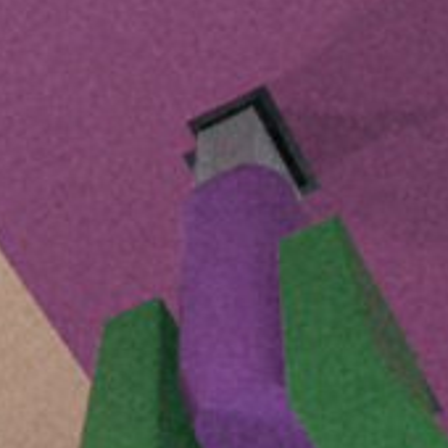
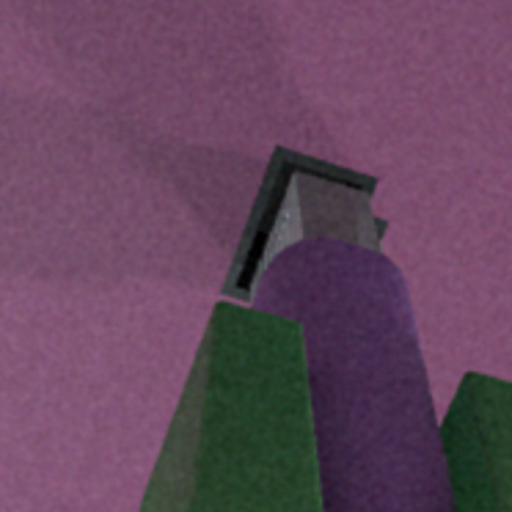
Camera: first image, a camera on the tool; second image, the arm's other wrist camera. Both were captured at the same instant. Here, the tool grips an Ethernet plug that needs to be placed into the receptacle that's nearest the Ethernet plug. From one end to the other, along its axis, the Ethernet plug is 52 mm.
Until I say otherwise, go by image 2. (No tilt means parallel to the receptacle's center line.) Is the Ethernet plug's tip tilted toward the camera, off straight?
Yes.
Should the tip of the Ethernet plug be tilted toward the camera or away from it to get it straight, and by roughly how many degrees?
Away from the camera, 4.5°
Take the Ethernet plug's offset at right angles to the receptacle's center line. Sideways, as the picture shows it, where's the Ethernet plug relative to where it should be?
Too far right
